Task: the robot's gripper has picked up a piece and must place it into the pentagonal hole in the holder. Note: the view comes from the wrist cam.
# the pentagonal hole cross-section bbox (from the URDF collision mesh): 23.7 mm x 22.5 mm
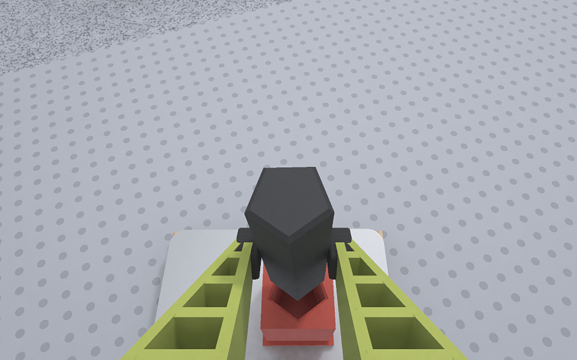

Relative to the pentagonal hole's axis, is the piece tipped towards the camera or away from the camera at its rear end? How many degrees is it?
2.5° towards
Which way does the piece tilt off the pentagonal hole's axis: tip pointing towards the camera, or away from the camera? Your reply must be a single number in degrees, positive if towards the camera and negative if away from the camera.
-2.5
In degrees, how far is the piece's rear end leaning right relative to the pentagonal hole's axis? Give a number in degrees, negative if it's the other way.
-1.5
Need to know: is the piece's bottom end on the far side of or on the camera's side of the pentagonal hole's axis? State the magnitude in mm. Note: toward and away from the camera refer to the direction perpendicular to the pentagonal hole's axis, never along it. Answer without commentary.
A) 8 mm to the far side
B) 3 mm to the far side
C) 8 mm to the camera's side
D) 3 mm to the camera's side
B
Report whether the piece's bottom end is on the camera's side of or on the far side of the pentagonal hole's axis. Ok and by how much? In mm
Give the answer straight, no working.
3 mm to the far side
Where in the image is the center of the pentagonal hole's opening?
[297, 288]
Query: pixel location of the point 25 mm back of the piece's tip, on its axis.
[295, 254]
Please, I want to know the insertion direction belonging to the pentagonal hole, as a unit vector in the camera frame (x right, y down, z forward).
[0.01, 0.52, 0.85]
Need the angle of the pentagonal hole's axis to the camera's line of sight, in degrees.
14.5
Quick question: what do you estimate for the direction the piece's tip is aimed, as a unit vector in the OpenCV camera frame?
[0.04, 0.48, 0.87]
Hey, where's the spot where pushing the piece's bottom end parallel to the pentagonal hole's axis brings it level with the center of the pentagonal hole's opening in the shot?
[297, 281]
